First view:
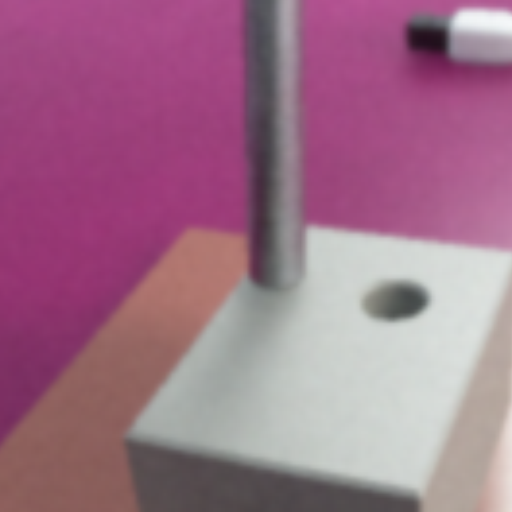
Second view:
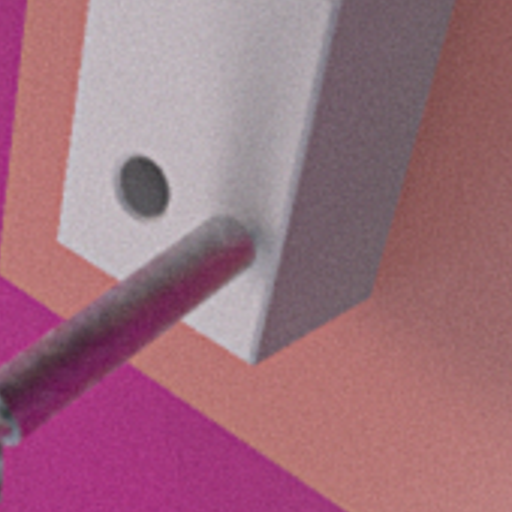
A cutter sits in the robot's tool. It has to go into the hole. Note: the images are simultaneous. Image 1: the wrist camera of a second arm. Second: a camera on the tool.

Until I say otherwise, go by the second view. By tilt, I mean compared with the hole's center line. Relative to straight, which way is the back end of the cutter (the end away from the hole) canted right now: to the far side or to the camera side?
Far side
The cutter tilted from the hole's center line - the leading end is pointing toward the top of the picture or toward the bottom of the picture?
up
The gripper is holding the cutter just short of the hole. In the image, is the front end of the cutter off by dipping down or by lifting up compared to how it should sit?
up
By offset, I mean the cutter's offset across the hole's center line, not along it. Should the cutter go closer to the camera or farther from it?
Farther
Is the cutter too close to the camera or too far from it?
Too close
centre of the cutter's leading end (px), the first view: (277, 281)
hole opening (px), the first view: (393, 299)
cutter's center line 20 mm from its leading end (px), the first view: (275, 125)
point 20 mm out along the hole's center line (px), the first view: (388, 152)
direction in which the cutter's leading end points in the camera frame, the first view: [0.01, 0.95, 0.31]
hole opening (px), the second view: (141, 188)
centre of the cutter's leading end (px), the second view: (234, 239)
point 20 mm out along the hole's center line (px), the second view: (22, 239)
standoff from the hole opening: 0.7 mm
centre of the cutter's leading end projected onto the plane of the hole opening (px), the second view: (238, 237)
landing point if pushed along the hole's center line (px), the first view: (277, 285)
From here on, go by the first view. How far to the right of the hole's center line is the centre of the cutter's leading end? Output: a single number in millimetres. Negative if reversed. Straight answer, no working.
-14.2
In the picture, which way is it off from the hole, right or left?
left
